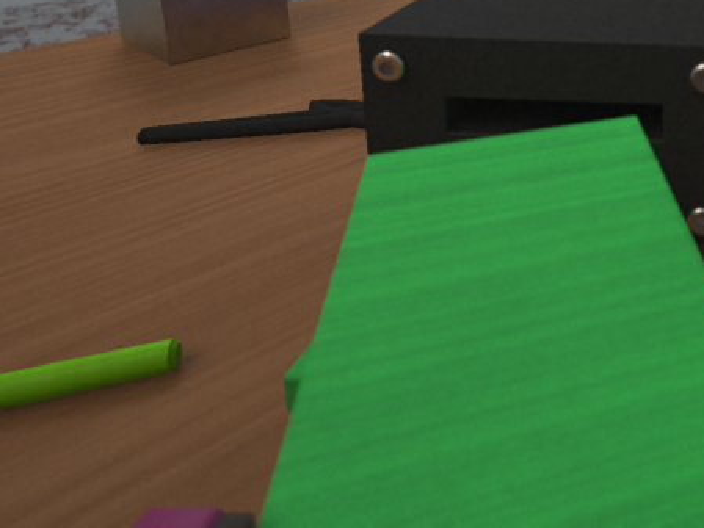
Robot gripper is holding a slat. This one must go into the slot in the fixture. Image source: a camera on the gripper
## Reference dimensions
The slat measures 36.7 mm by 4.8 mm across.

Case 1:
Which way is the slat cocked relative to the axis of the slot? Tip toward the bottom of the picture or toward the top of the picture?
up
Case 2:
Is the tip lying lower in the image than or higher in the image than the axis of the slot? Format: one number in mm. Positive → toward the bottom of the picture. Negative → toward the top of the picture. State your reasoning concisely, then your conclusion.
Tip at (510, 148), slot at (554, 119)
Gap along the axis ≈ 23.4 mm
Pushed straight in, it lands at (553, 87)
Its miss has a component of 31.9 px toward the top of the picture
Scale that way ≈ 5.27 px/mm
Offset = 31.9 / 5.27 = 6.1 mm
Answer: -6.1
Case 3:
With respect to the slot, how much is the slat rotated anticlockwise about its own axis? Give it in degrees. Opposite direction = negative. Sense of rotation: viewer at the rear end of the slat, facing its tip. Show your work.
Across its tip, its midline runs from (370, 170) to (635, 129)
Matched to the slot, that would run from (369, 165) to (636, 133)
So it's rolled about 2° anticlockwise
Answer: 2
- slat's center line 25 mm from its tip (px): (519, 249)
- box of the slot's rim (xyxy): [445, 97, 663, 140]
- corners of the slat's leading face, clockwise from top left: (368, 154), (635, 115), (636, 143), (372, 185)
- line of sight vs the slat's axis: 27°
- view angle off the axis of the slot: 28°
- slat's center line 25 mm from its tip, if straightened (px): (438, 251)
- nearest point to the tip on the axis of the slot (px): (512, 186)
